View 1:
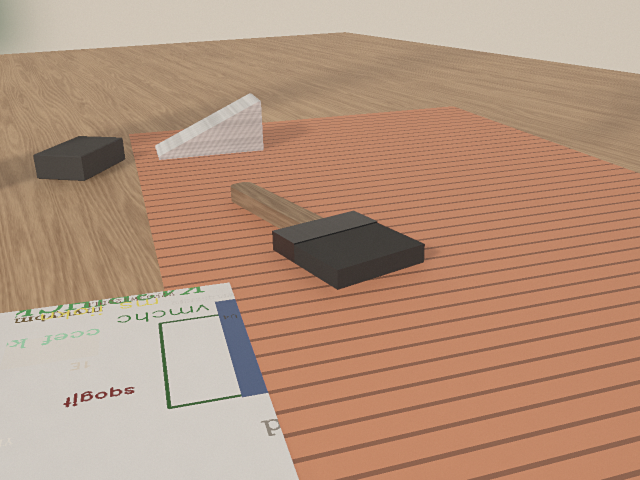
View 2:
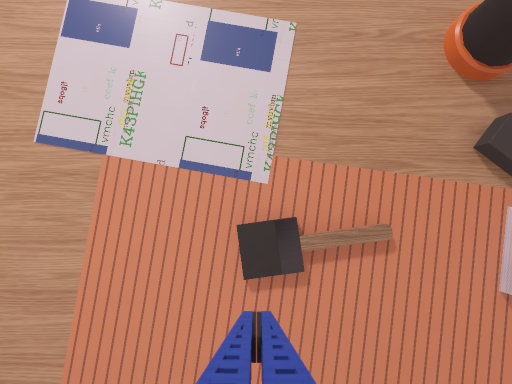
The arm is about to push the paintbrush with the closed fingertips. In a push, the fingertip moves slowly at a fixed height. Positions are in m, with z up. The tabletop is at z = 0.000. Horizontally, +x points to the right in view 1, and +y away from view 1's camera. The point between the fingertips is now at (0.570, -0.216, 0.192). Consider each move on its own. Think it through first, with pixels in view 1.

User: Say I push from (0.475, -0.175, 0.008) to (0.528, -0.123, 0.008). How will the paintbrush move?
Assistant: Center of mass: (318, 232)
Path: (212, 229) to (297, 202)
Looking along the push, its line passes 0.050 m left of the center of mass.
Pushing on the left turns it clockwise.
Answer: It slides, and turns clockwise by about 20° (seen from above).

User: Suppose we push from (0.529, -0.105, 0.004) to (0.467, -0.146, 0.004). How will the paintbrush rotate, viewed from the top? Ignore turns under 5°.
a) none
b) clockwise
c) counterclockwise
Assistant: Center of mass: (318, 232)
Path: (299, 199) to (208, 219)
Looking along the push, its line passes 0.070 m right of the center of mass.
Pushing on the right turns it counterclockwise.
Answer: c
